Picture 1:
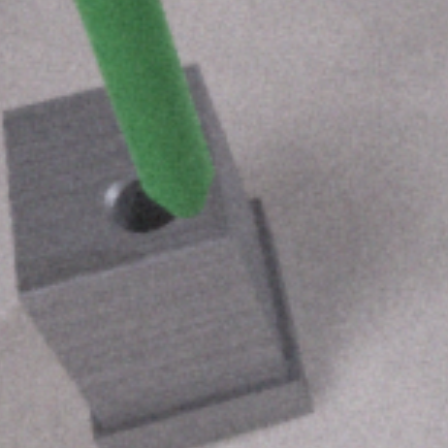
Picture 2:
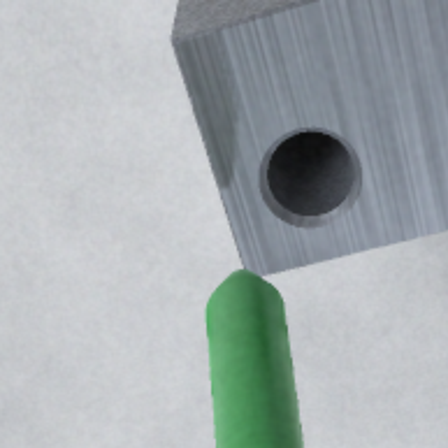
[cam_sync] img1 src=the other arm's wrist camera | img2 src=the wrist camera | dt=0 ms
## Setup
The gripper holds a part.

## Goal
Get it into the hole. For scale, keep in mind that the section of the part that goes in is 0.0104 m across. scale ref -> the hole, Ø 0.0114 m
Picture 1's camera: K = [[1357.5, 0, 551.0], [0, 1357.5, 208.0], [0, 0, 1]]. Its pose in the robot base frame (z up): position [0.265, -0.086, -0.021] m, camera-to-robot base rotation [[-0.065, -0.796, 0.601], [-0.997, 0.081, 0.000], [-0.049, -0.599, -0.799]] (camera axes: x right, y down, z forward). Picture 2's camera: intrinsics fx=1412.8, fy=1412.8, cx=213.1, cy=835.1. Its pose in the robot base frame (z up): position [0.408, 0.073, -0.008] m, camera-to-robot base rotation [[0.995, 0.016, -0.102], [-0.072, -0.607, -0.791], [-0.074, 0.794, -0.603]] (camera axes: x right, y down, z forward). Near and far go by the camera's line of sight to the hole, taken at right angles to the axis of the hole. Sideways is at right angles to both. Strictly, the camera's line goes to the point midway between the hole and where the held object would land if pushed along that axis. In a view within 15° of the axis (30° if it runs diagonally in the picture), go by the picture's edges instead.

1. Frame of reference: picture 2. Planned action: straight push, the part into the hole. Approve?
Not yet. Swing the part's back end 7° left, pivoting on its tip. Shift the part 0.8 cm right and 1.1 cm closer to the camera. Then push it straight in.
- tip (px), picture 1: (188, 206)
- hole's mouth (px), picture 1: (146, 199)
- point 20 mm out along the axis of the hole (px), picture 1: (107, 116)
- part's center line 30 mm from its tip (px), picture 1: (135, 50)
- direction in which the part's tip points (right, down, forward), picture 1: [0.04, 0.69, 0.72]
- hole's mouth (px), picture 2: (310, 179)
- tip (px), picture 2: (242, 285)
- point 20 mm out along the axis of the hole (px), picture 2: (304, 263)
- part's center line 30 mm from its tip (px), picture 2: (257, 425)
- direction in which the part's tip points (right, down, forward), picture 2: [-0.05, -0.80, 0.60]
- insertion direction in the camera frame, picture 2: [0.07, -0.79, 0.60]
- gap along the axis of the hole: 0.9 cm
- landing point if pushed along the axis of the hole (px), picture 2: (246, 250)
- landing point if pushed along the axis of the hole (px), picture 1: (202, 240)
